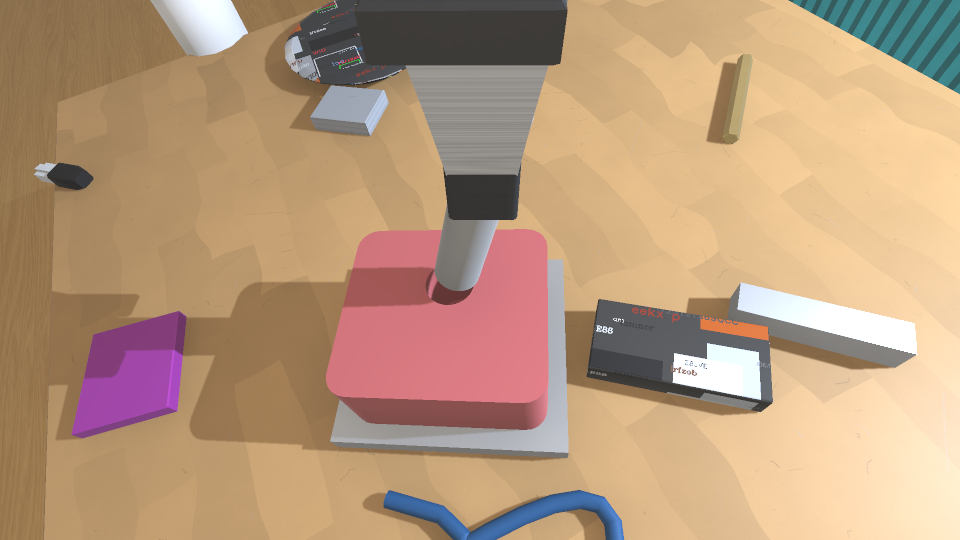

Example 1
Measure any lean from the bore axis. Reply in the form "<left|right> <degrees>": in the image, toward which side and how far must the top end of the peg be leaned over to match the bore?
left 16
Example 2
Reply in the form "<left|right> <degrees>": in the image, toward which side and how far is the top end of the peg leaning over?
right 16
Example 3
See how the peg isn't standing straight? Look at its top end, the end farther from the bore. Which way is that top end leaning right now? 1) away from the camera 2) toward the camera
2
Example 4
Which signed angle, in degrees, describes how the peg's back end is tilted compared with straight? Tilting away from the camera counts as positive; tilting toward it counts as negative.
-5°
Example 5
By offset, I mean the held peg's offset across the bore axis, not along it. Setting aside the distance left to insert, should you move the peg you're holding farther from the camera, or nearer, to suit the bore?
Farther
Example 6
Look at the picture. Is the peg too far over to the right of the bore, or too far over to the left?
right
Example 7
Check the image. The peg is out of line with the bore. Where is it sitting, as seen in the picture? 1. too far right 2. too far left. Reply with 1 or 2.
1
